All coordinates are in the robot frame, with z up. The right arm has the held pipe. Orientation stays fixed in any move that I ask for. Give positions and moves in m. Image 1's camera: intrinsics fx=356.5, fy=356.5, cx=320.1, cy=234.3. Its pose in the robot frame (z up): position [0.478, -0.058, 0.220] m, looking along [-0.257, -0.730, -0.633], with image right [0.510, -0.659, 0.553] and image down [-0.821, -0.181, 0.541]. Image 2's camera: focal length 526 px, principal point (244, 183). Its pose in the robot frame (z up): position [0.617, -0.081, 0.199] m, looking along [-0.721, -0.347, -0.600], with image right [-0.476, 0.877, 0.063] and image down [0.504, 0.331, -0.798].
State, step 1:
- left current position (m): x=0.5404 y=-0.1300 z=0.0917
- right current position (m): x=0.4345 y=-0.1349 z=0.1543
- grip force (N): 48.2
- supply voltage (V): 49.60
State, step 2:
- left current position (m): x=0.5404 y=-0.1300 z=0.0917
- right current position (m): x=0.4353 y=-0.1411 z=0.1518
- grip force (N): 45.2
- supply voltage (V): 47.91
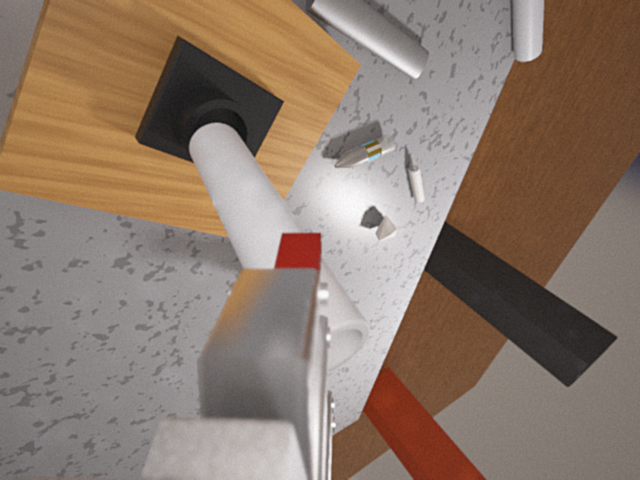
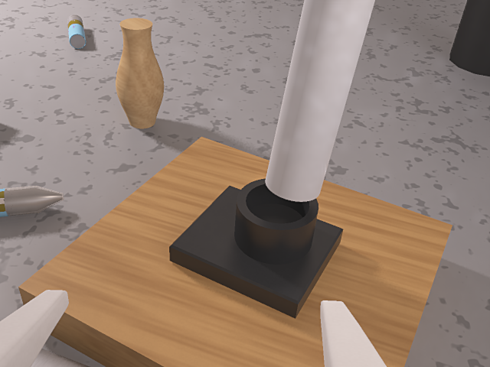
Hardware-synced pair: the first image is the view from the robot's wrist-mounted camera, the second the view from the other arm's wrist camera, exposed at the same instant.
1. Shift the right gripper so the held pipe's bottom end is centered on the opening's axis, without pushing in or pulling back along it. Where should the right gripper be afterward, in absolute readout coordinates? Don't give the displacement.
x=0.4393 y=-0.1455 z=0.1518
